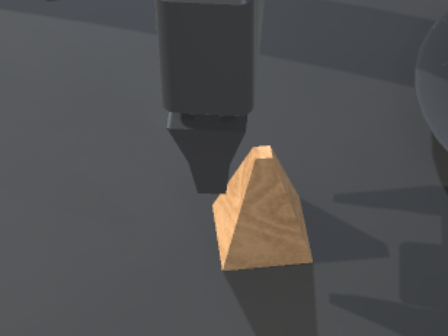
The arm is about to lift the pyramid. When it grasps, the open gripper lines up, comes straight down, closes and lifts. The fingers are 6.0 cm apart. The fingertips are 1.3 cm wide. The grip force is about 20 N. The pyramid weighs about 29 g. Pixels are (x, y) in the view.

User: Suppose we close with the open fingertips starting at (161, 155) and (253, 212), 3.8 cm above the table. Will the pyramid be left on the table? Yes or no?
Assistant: Yes
